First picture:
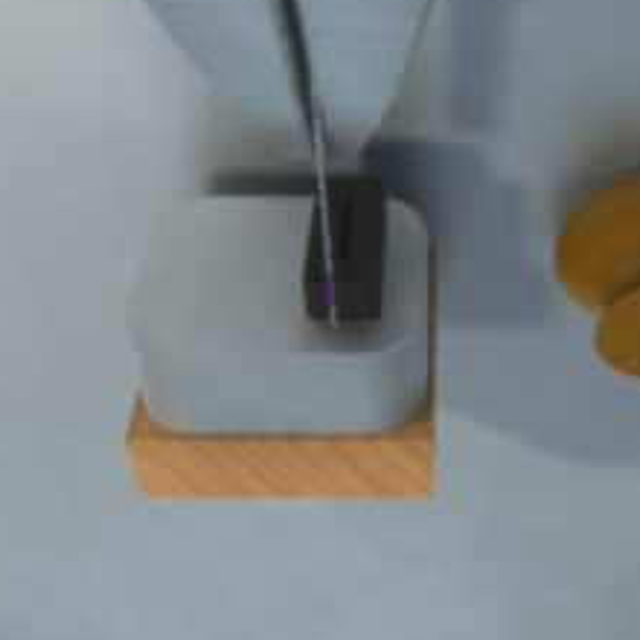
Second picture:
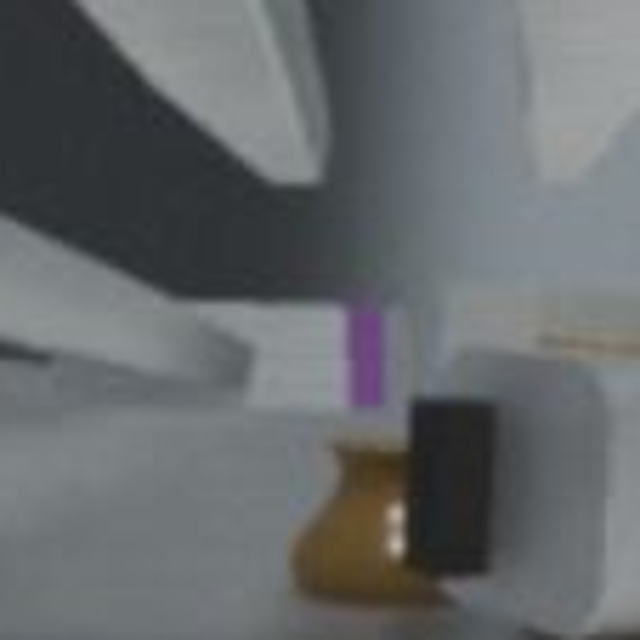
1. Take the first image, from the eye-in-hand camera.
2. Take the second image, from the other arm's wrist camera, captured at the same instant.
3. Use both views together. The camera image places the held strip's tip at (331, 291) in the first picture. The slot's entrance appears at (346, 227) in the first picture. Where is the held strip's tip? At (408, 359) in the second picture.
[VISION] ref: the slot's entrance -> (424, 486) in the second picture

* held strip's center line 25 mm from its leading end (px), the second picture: (247, 356)

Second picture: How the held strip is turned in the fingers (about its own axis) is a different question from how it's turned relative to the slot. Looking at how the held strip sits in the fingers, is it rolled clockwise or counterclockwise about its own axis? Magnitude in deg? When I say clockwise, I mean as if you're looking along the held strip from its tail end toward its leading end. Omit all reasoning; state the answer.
8° counterclockwise
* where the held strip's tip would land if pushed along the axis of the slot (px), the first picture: (333, 309)
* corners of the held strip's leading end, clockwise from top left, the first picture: (328, 259), (331, 258), (335, 325), (332, 325)
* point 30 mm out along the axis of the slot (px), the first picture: (332, 69)
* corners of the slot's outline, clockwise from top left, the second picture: (425, 435), (428, 435), (423, 538), (420, 537)

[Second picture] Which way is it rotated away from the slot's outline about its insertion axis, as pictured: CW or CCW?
CCW

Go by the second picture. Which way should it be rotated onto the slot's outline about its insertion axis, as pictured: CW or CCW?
CW
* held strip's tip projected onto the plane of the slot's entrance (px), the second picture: (431, 359)
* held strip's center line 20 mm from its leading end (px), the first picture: (322, 184)
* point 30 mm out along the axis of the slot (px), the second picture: (232, 492)

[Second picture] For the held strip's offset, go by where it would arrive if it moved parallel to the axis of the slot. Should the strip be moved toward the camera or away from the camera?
away from the camera

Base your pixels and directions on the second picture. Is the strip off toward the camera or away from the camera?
toward the camera

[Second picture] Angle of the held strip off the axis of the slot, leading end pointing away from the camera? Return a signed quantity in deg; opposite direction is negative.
-1

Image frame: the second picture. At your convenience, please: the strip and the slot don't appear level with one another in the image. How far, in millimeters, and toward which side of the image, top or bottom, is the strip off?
Toward the top, 18.5 mm

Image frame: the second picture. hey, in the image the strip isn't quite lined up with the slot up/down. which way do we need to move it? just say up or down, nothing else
down
